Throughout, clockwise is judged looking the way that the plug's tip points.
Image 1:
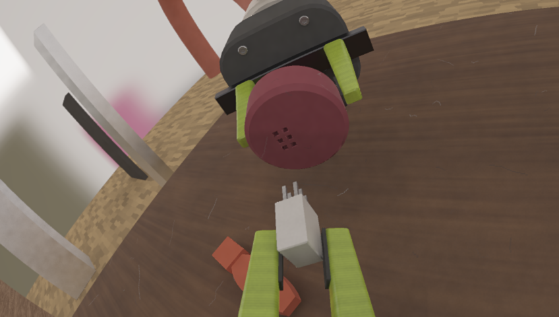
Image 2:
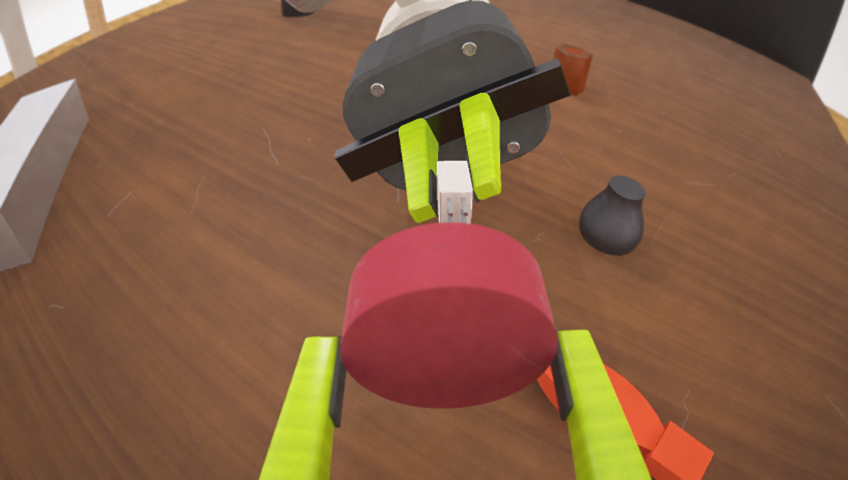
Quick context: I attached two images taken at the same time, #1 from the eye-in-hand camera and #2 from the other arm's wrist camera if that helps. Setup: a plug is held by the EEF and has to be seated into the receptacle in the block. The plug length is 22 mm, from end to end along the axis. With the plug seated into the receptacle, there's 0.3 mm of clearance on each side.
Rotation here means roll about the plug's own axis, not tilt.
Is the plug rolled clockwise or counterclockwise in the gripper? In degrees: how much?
counterclockwise, 25°
